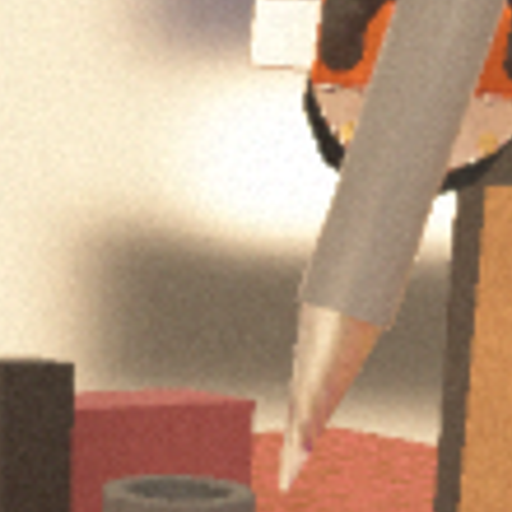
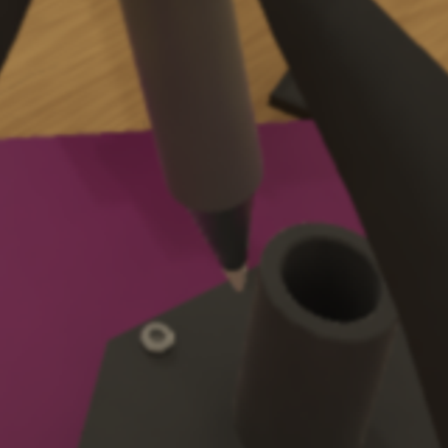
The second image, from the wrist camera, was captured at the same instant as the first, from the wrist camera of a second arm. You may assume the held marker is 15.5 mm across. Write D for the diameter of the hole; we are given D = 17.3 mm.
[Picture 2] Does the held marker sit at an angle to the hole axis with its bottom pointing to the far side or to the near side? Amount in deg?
9° to the far side
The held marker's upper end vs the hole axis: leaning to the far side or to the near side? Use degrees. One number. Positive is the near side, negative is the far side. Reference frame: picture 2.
+9
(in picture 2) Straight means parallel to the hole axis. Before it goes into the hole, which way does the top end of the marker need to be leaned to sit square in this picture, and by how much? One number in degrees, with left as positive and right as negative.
-13°
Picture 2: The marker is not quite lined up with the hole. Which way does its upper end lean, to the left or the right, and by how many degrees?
To the left, 13°
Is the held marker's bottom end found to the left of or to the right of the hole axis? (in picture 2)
Left
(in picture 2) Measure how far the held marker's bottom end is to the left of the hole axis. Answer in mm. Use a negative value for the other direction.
+14.7
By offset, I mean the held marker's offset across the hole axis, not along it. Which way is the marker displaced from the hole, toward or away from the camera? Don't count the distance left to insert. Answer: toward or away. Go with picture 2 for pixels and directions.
toward
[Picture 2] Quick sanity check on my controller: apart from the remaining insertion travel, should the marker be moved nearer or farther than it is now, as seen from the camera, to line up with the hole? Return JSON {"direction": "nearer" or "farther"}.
{"direction": "farther"}
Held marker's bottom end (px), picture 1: (282, 489)
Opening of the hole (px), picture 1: (178, 488)
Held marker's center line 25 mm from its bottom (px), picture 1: (333, 341)
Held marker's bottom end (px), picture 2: (239, 286)
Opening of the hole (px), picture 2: (331, 277)
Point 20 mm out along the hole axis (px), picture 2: (352, 192)
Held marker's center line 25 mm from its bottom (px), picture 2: (217, 188)
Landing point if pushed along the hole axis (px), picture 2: (238, 288)
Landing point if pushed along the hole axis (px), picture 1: (282, 491)
